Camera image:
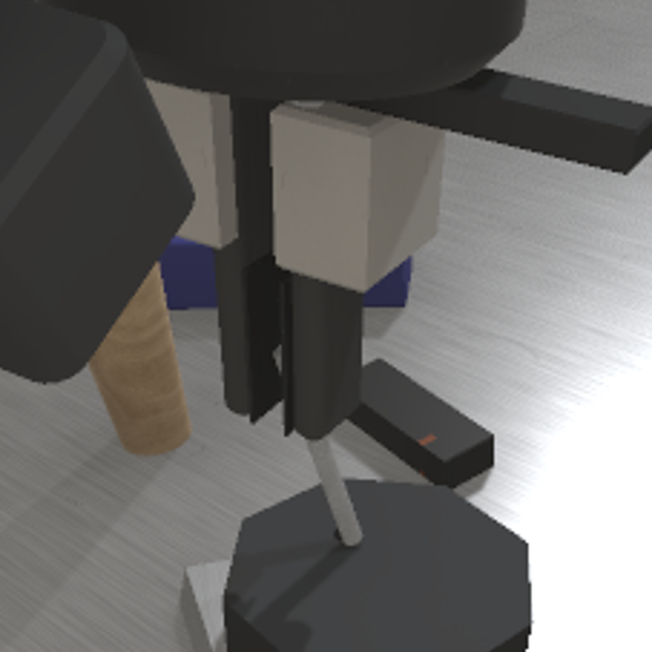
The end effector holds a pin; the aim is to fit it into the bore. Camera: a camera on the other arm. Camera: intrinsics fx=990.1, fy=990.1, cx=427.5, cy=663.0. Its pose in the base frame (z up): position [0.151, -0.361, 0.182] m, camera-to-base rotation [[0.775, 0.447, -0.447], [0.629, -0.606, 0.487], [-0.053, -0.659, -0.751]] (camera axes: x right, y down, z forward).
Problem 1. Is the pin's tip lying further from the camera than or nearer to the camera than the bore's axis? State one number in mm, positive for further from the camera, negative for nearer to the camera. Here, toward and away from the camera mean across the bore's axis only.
-2.6
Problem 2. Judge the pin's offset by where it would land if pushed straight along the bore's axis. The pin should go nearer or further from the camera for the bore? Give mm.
Further, 2.6 mm.
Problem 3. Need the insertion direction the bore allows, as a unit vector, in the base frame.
[-0.07, -0.12, -0.99]
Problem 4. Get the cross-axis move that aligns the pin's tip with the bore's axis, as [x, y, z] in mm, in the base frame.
[-3.1, 0.7, 0.1]
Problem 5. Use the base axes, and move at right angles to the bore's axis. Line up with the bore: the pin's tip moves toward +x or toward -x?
-x
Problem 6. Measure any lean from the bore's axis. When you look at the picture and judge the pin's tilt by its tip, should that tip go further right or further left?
The tip should go further left.
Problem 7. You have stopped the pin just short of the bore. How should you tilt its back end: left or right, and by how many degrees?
Right, 17.5°
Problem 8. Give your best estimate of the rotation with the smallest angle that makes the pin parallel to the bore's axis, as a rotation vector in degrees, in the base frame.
[-11, 13, -1]
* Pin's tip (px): (353, 538)
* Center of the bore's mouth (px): (344, 534)
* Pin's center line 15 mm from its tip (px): (334, 487)
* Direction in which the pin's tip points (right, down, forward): [0.22, 0.67, 0.70]
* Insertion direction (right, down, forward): [-0.08, 0.69, 0.72]
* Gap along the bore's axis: 0.9 mm
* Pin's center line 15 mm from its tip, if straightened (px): (354, 485)
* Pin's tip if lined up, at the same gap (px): (345, 531)
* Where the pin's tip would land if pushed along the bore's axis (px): (352, 541)
